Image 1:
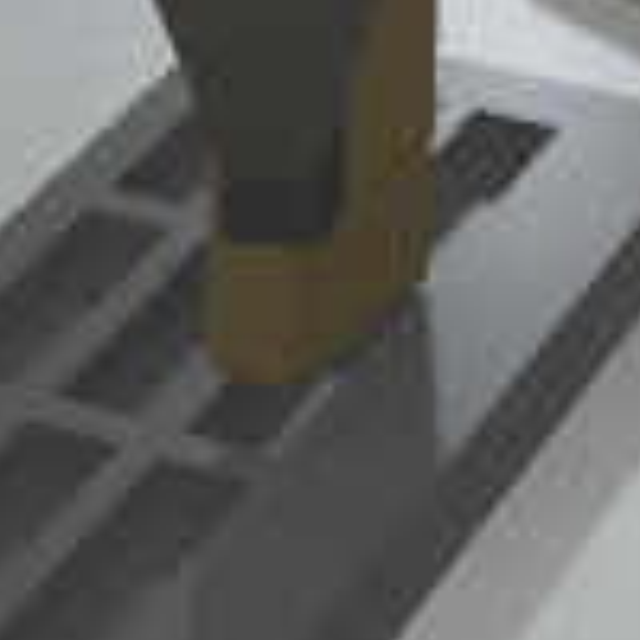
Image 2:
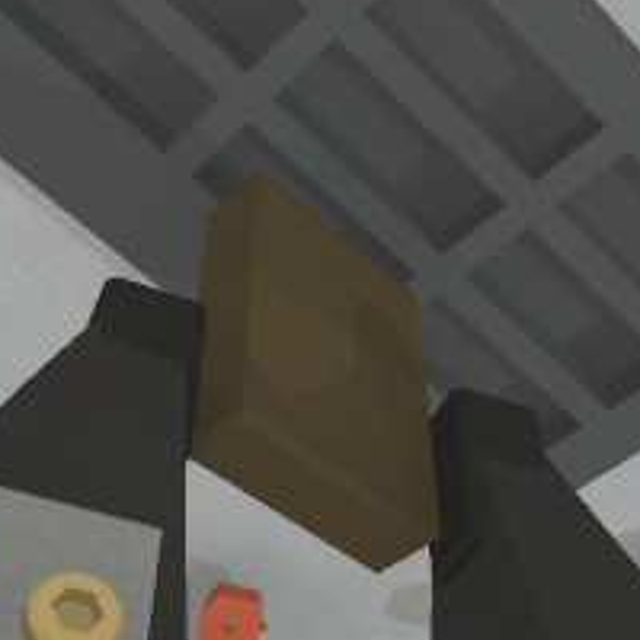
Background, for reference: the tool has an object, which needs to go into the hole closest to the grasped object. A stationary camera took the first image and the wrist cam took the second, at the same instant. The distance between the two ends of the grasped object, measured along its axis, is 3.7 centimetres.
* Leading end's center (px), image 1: [321, 327]
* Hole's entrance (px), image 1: [303, 359]
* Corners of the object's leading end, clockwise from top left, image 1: [221, 373], [355, 267], [415, 284], [284, 393]
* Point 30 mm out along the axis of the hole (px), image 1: [274, 88]
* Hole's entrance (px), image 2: [305, 226]
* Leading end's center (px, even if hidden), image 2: [315, 252]
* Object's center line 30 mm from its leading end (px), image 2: [315, 443]
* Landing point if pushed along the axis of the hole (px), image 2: [317, 243]
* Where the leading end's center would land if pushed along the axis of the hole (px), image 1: [322, 345]
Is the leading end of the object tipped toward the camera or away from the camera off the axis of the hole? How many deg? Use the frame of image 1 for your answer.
Toward, 6°
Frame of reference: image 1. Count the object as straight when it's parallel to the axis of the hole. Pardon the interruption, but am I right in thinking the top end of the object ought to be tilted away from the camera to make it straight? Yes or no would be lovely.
No
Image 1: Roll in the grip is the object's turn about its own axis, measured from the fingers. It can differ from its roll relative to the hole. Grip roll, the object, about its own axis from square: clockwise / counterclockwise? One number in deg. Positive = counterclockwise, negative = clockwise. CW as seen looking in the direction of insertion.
-21
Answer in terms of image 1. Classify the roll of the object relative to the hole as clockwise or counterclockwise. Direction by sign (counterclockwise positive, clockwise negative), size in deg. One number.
-1
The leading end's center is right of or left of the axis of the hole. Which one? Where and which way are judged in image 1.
Right
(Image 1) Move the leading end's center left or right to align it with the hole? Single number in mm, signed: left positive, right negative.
1.9
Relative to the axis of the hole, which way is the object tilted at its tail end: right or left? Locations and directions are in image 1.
Right
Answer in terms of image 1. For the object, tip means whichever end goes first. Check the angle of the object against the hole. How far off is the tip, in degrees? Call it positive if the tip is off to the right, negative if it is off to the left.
-6°
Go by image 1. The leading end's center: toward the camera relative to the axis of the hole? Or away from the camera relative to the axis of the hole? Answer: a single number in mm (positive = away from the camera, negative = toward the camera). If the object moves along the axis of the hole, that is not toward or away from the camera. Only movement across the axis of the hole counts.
1.8
